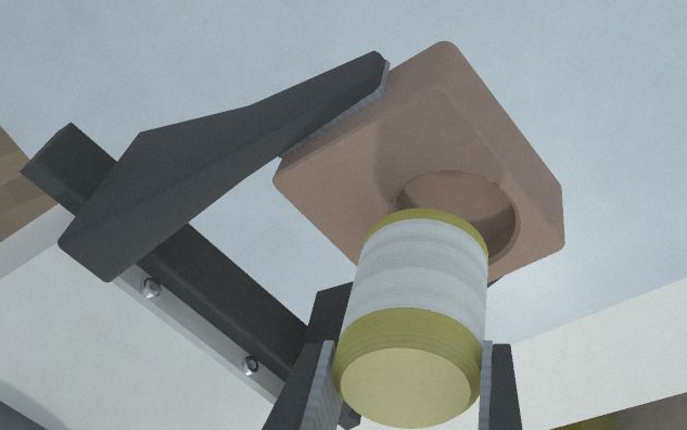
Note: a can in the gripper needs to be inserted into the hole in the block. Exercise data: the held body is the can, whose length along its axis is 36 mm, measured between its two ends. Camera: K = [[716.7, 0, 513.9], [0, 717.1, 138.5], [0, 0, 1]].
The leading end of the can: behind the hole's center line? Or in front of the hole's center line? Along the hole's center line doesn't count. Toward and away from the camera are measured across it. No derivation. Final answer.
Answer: Behind
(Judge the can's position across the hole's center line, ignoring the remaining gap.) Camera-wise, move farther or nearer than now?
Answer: Nearer
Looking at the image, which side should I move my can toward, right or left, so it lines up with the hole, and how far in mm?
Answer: Right, 5.0 mm
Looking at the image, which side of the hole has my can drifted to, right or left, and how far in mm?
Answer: Left, 5.0 mm
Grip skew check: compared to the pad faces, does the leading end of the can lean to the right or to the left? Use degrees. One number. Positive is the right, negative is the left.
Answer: 0
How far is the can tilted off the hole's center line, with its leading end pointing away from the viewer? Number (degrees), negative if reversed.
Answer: 0
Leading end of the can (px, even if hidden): (426, 249)
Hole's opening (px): (453, 223)
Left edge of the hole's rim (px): (391, 214)
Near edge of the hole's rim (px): (461, 174)
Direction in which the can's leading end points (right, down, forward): [0.00, -0.57, 0.82]
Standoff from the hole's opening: 8.4 mm
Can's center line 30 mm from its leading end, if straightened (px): (407, 362)
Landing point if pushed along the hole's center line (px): (431, 223)
